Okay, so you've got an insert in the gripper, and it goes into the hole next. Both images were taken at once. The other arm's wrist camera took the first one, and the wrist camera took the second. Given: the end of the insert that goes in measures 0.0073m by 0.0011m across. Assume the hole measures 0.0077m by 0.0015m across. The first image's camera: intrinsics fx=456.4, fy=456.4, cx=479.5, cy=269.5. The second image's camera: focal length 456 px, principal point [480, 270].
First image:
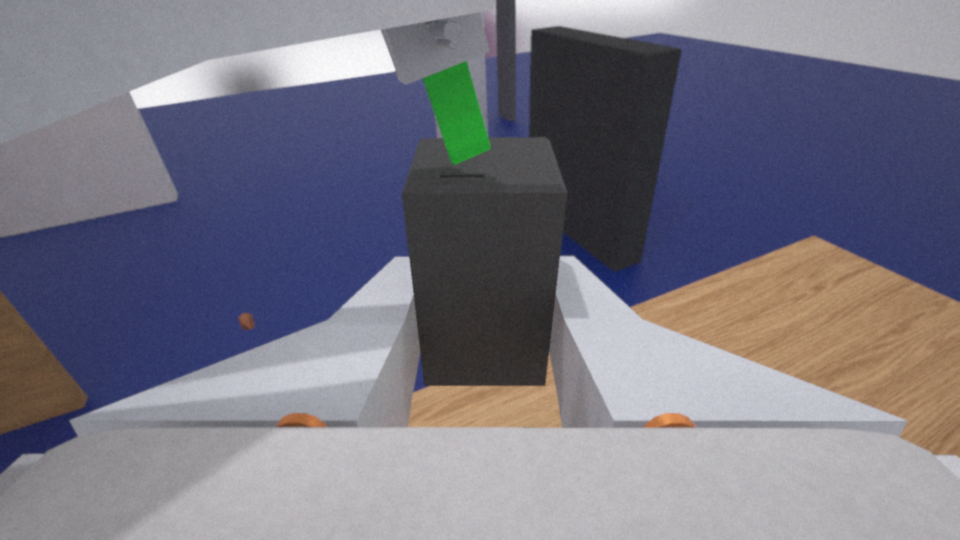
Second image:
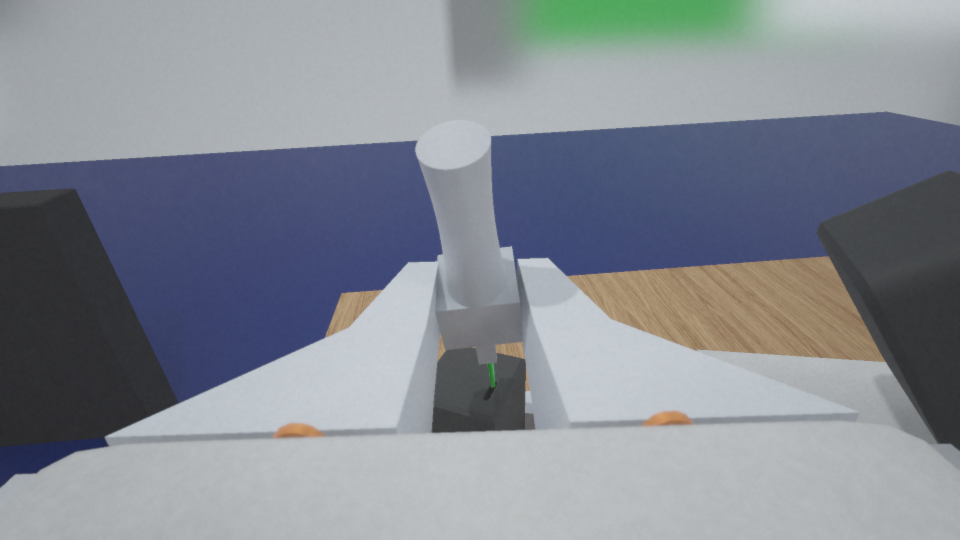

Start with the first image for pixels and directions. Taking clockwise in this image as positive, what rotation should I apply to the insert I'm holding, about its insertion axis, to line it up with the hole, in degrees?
+23°
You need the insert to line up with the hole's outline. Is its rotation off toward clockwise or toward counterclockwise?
It's off toward counterclockwise.
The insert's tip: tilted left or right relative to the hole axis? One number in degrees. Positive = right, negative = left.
15
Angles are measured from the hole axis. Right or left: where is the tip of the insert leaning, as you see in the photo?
right
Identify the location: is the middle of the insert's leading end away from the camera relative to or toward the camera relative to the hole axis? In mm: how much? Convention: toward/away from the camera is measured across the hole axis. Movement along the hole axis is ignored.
0 mm
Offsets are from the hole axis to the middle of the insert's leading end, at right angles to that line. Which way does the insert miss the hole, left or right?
right
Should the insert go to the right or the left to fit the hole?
It should go to the left.
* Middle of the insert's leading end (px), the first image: [471, 156]
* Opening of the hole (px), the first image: [462, 175]
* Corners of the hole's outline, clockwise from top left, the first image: [440, 173], [484, 173], [484, 177], [439, 177]
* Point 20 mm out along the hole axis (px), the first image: [458, 47]
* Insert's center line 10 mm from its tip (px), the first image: [453, 97]
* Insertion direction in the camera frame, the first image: [0.01, 0.82, 0.58]
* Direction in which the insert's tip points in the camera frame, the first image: [0.27, 0.78, 0.56]
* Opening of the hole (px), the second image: [490, 390]
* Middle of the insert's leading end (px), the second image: [492, 376]
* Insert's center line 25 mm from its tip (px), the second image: [481, 313]
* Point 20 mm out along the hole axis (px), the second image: [489, 328]
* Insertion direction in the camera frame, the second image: [0.03, 0.90, 0.44]
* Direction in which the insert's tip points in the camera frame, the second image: [0.12, 0.75, 0.65]
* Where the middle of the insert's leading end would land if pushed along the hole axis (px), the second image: [492, 386]
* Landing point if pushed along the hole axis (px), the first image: [471, 175]
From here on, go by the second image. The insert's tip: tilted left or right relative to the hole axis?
Right
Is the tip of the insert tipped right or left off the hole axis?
Right
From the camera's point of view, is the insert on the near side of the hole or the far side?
The far side.
